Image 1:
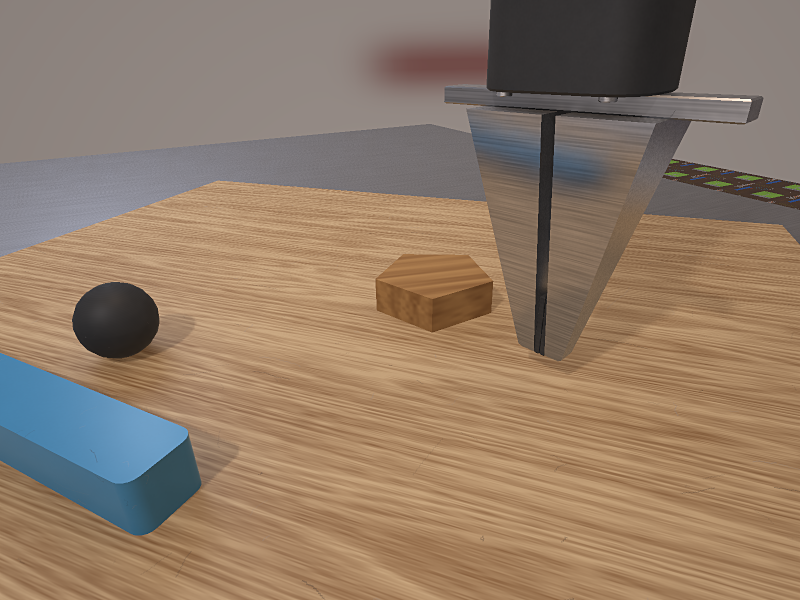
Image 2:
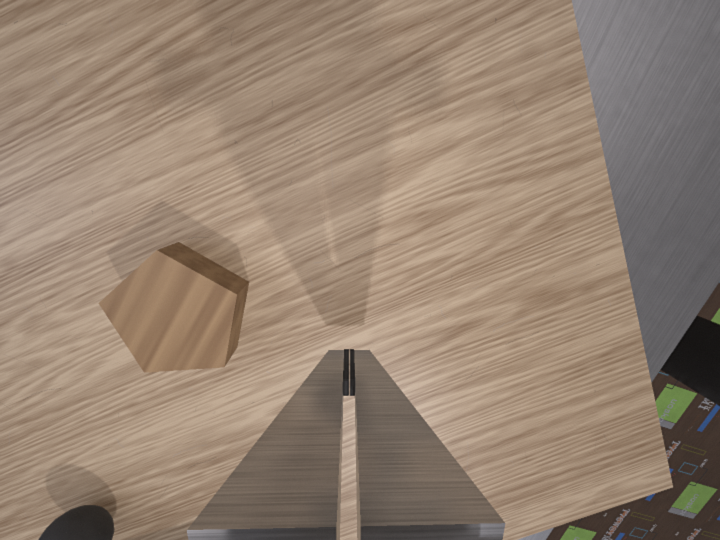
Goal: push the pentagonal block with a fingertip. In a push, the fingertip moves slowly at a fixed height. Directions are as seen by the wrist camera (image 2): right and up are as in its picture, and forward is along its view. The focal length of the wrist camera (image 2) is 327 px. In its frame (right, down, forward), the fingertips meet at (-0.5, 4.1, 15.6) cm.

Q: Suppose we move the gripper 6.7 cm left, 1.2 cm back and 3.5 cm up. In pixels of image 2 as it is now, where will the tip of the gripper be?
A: (195, 283)

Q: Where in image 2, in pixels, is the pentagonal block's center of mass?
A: (182, 311)

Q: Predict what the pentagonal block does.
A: It slides, and turns counterclockwise by about 35° (seen from above).

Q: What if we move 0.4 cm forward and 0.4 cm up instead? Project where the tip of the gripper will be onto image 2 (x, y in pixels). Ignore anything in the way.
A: (349, 344)
